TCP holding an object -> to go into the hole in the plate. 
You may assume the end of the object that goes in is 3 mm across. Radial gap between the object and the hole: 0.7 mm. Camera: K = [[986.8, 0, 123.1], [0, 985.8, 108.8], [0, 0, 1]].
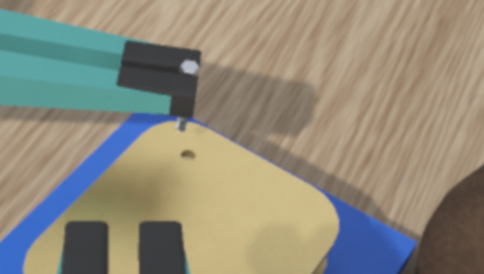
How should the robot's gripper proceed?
Move the object 3.2 mm right and 2.9 mm towards the camera. Then push it straight in.
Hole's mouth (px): (188, 155)
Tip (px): (181, 128)
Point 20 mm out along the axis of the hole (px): (195, 108)
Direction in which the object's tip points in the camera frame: [-0.05, 0.69, 0.72]
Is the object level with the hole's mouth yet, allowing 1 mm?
No
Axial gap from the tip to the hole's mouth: 7.7 mm
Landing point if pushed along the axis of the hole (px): (178, 146)
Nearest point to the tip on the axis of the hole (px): (190, 137)
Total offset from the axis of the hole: 4.3 mm
